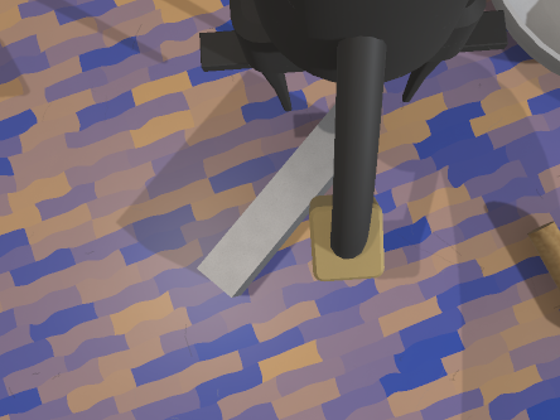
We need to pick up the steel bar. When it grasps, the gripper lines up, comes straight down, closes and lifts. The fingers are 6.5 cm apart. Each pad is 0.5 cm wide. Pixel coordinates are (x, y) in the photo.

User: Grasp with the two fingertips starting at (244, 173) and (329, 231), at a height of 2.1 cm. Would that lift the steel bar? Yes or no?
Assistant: Yes
